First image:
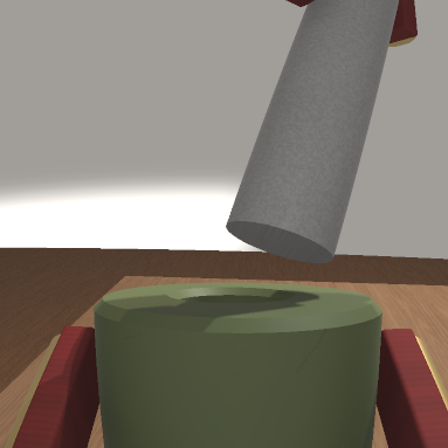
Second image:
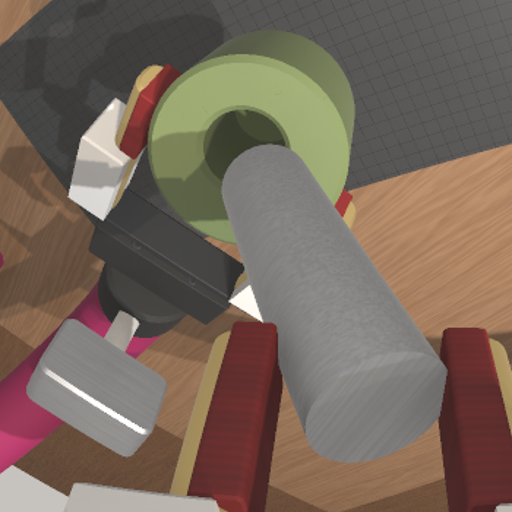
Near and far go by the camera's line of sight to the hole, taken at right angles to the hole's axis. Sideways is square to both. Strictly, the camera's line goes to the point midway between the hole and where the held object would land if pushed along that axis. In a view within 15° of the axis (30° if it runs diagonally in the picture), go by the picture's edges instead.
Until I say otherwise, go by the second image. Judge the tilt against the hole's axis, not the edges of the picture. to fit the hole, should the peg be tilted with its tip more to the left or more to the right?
right

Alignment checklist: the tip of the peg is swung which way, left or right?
left

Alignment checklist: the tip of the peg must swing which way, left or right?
right

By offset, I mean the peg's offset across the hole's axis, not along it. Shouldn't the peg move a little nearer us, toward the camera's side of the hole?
Yes

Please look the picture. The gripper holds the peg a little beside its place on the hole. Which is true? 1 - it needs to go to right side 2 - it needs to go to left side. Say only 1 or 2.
2

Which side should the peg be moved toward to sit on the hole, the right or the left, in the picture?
left

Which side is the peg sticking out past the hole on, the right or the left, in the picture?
right
